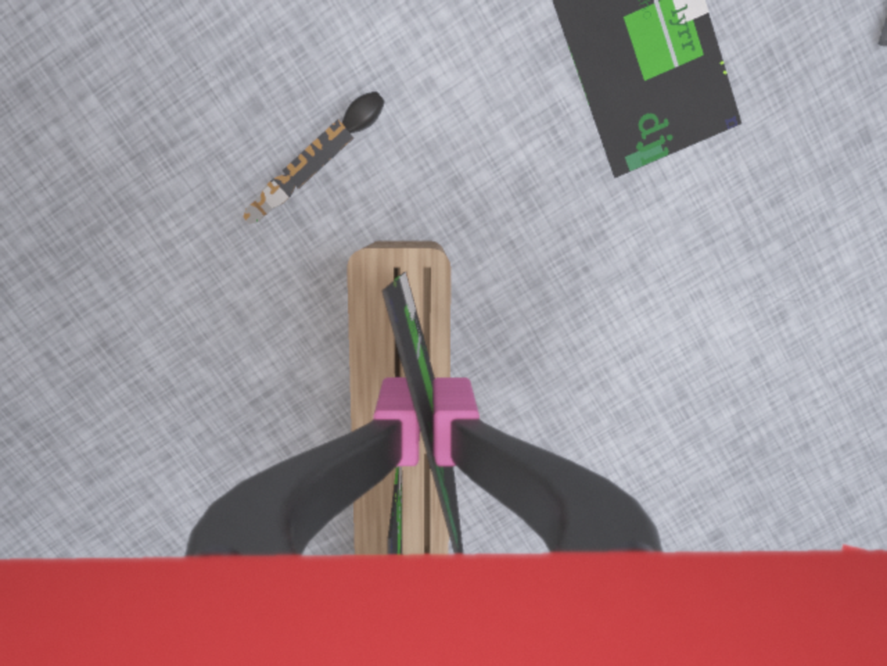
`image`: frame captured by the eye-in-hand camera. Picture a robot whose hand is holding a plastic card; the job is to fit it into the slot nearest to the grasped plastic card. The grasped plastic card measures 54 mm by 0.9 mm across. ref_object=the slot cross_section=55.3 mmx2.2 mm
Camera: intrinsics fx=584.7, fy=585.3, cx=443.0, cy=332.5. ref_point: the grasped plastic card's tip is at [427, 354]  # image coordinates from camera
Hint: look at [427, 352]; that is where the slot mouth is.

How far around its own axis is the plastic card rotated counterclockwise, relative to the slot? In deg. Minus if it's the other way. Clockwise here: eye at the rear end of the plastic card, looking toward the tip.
15
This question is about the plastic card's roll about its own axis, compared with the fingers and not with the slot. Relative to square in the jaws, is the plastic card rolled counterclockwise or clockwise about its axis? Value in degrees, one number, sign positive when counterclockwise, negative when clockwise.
15
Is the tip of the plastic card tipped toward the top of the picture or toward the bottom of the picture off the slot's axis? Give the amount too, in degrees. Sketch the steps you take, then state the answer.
Tip at [427, 354]
50 mm back along its center line: [426, 392]
If it were straight, that would be at [427, 404]
The difference has a component of 12.6 px toward the top of the picture
At about 4.11 px/mm, that's 12.6 / 4.11 = 3.1 mm
Its rear end leans asin(3.1 / 50) = 4° that way, so its tip points toward the bottom of the picture
=> Down, 4°
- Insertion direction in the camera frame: [-0.03, -0.20, 0.98]
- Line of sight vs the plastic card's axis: 10°
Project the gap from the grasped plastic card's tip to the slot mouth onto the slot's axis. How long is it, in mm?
Unclear from nearly end-on: about 0 to 12 mm. A side view would settle it.
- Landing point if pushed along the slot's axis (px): [427, 351]
